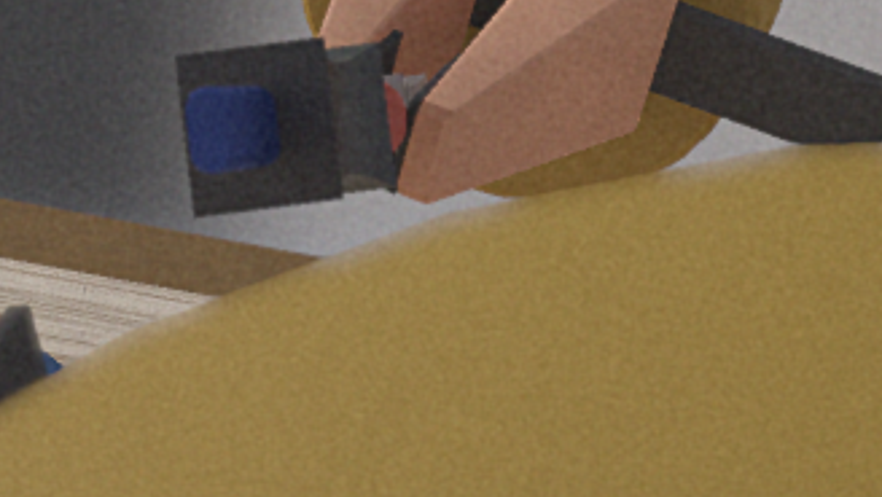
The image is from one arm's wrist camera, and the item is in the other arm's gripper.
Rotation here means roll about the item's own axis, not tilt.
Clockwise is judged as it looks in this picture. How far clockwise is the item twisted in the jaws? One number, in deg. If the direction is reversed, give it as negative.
-27
